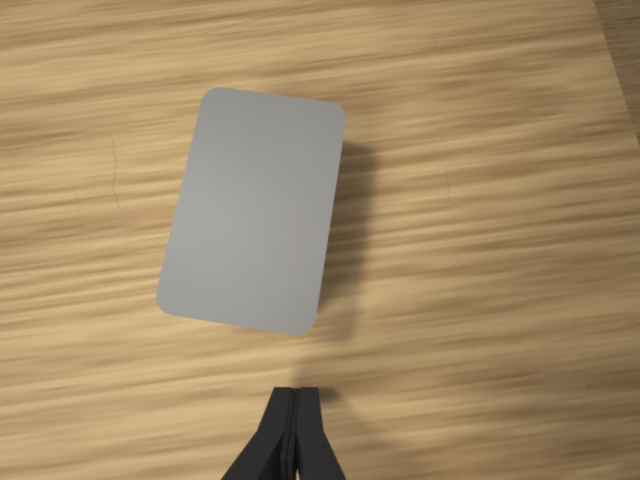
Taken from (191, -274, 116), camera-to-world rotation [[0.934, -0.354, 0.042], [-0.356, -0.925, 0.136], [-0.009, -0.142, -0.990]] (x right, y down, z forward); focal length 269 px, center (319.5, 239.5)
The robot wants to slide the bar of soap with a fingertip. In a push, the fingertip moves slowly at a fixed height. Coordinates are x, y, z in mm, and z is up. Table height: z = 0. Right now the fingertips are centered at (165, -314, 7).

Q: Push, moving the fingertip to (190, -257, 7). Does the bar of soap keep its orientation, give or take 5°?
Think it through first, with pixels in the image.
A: The push goes from (296, 404) to (303, 239).
In the image, it goes mostly up.
The center of mass is at (262, 211). Projected to the push's height, it's at (265, 214).
The push's line passes right of the center of mass.
Pushing up, right of the center of mass, turns it counterclockwise.
Answer: No.

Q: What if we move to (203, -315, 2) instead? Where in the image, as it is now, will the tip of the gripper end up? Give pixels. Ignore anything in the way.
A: (385, 364)

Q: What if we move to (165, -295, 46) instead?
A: (253, 399)
